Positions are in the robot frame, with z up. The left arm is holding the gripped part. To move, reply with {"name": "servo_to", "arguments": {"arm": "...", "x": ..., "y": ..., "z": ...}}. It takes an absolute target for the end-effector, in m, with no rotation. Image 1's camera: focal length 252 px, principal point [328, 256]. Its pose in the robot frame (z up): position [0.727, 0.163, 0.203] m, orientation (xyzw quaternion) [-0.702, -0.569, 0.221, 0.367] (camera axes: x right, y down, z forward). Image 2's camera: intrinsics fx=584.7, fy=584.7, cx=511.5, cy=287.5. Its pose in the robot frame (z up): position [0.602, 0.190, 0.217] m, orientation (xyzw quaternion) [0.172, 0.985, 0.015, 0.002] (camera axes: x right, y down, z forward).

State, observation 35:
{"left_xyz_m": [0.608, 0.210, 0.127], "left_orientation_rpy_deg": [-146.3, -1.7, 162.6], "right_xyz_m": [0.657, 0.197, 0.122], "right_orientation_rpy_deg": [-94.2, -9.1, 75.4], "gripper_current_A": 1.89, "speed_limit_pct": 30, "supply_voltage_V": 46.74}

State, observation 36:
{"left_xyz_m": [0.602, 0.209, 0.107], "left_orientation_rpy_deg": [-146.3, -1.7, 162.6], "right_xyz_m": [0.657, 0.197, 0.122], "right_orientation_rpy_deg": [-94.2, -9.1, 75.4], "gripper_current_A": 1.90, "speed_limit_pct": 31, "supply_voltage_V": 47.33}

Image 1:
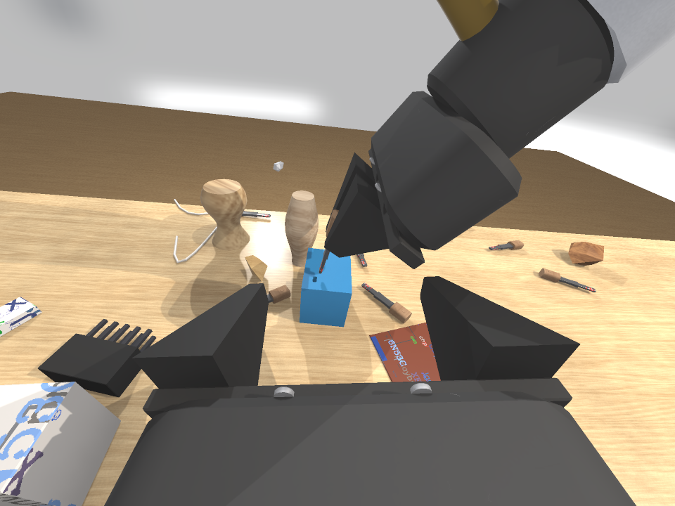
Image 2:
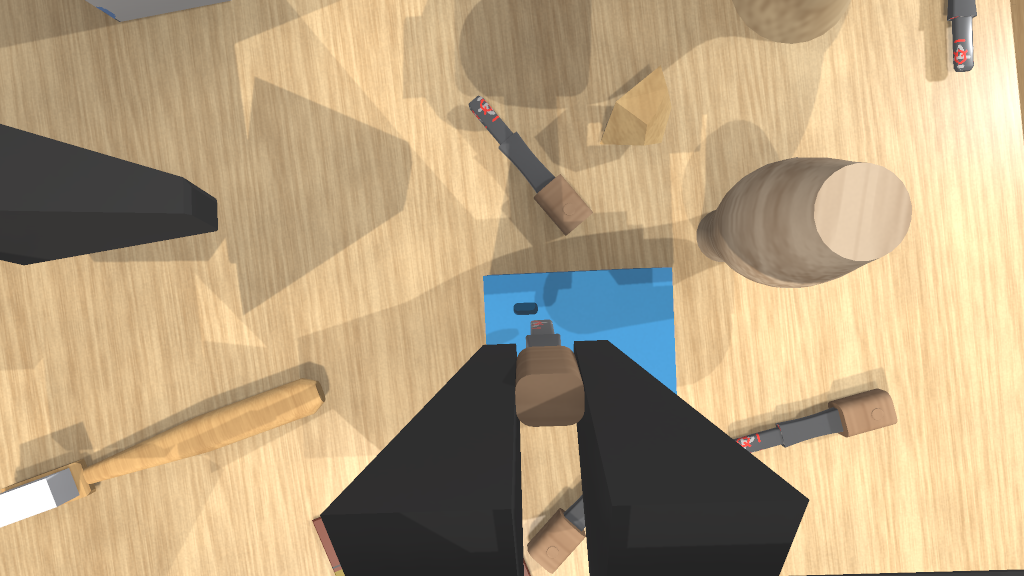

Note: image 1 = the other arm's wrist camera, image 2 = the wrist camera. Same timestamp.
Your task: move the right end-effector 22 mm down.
{"name": "servo_to", "arguments": {"arm": "right", "x": 0.657, "y": 0.197, "z": 0.100}}
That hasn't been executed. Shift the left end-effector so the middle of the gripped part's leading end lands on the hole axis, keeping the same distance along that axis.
{"name": "servo_to", "arguments": {"arm": "left", "x": 0.604, "y": 0.205, "z": 0.107}}
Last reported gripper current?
1.90 A
